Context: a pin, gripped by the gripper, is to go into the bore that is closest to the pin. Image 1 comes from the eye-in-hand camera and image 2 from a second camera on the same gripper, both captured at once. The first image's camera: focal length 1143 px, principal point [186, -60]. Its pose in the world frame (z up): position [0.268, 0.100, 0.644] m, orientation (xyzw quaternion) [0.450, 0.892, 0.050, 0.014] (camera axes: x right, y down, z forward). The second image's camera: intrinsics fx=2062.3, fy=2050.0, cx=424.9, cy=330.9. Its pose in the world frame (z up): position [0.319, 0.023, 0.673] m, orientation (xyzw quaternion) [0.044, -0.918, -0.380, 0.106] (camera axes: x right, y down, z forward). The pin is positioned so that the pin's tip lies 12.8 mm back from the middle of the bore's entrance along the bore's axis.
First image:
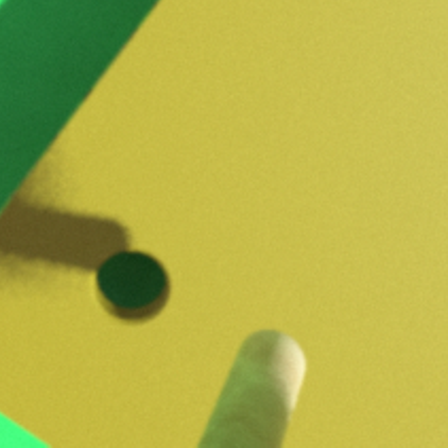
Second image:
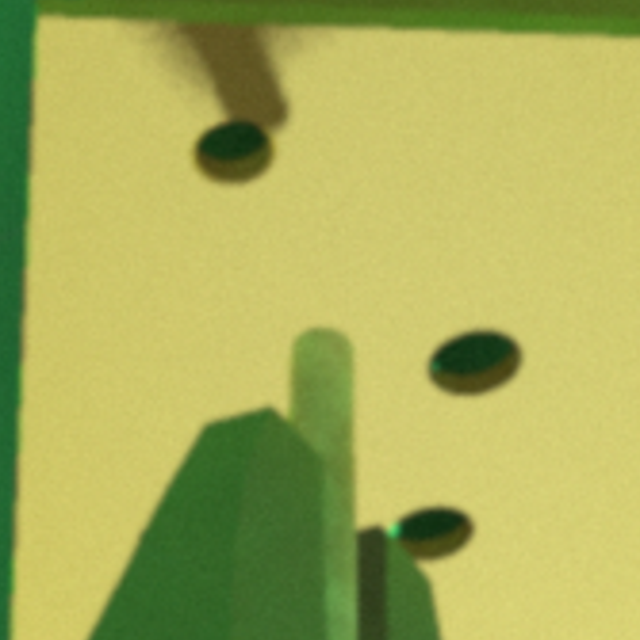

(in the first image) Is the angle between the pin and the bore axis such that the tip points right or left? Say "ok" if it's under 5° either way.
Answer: Right
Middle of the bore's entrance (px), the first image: [130, 286]
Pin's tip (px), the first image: [270, 362]
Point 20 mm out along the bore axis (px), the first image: [120, 420]
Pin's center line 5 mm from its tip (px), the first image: [257, 399]
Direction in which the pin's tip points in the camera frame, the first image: [0.24, -0.11, 0.97]
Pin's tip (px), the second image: [322, 353]
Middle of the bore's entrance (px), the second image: [233, 152]
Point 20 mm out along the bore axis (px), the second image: [263, 348]
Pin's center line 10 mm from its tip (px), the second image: [321, 434]
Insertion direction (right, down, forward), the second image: [-0.16, -0.71, 0.69]
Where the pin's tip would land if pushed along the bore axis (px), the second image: [300, 232]
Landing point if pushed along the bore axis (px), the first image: [255, 284]
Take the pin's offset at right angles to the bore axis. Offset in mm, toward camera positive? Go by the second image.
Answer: -8.9 mm
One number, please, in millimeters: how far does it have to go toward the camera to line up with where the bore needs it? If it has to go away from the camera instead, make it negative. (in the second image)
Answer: +8.9 mm
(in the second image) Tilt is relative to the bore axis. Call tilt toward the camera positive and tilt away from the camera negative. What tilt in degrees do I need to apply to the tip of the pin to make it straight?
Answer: +14°
